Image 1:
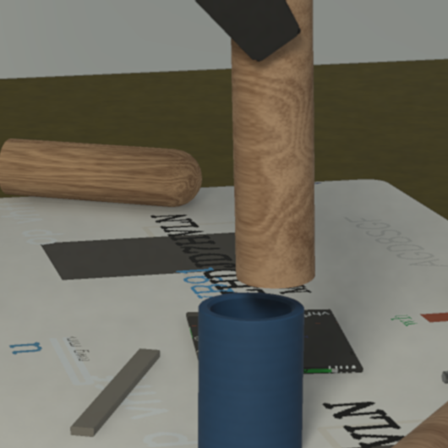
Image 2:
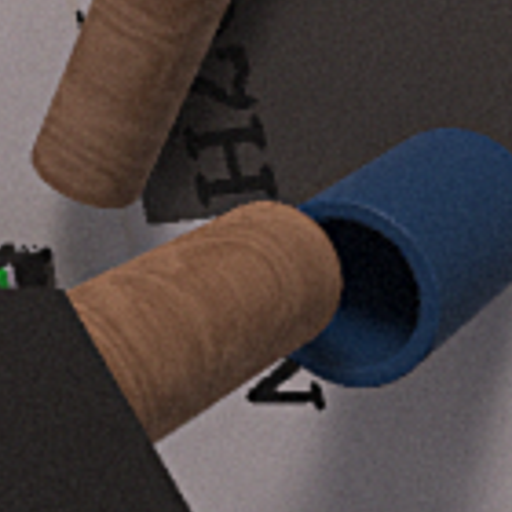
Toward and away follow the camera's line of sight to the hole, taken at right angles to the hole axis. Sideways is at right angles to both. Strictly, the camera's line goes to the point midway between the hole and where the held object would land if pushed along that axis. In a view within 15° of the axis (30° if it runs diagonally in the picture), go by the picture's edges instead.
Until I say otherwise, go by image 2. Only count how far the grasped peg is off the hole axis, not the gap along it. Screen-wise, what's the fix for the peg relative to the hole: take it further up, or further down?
Take it further down on the screen.
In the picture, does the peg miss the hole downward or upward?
It misses upward in the picture.
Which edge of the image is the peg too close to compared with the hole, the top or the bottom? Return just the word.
top
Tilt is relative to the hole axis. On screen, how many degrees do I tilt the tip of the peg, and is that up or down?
2°, up
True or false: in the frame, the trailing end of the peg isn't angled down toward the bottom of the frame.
True
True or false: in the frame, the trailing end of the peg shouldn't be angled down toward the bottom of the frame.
False
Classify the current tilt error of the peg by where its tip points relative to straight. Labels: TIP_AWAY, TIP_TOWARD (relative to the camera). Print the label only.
TIP_AWAY
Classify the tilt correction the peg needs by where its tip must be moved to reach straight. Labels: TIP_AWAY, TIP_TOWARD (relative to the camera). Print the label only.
TIP_TOWARD
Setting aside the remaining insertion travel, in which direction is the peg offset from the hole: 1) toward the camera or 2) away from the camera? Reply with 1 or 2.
2
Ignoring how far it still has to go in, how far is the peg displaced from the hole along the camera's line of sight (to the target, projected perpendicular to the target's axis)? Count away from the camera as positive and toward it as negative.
+1.3 mm
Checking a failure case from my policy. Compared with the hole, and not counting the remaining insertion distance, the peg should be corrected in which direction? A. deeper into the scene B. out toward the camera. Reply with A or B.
B
